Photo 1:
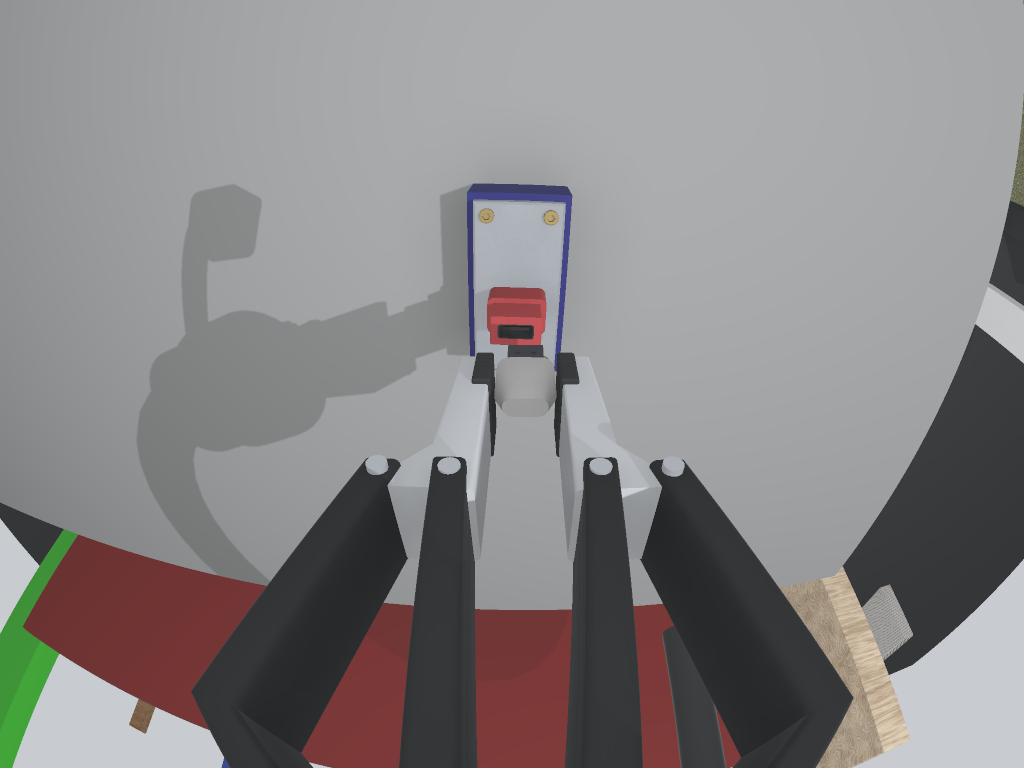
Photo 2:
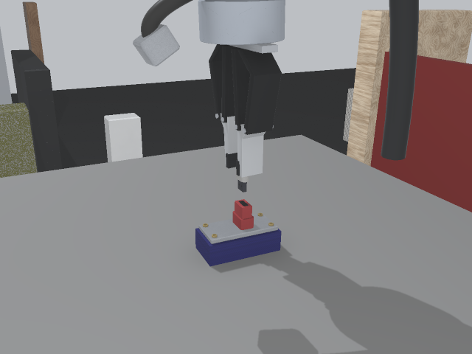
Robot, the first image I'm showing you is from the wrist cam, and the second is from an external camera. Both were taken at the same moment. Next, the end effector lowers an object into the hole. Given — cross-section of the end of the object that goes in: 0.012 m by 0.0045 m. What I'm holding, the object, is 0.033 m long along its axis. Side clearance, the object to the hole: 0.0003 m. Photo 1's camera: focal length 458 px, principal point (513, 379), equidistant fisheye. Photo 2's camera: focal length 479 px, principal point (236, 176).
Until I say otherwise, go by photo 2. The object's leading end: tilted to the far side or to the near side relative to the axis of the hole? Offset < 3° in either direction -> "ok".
ok

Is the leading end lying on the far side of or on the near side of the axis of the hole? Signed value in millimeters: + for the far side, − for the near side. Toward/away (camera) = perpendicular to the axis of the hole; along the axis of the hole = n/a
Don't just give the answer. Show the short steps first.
Photo 2: leading end at (242, 190), hole at (243, 203)
Photo 1: leading end at (525, 350), hole at (515, 331)
Let g be the gap along the axis, d the offset away from photo 2's camera, and s the offset to the right in photo 2
s ≈ -1.6 mm
In photo 2 it looks 13.7 mm out along the axis: 0.91 g + 0.42 d = 13.7
In photo 1 it looks 3.7 mm across the axis (right is positive): 0.9 d - 0.43 s = 3.7
Solving: g = 13.5 mm, d = 3.3 mm
So: 3.3
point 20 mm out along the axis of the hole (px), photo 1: (514, 359)
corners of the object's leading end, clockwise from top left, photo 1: (508, 344), (543, 344), (542, 355), (508, 355)
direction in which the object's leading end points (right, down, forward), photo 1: [0.03, -0.55, 0.84]
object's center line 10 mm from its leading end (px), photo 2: (242, 181)
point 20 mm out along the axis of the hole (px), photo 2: (243, 185)
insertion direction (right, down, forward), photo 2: [-0.02, 0.93, 0.37]
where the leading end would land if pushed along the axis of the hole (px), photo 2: (241, 201)
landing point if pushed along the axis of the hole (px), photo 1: (525, 332)
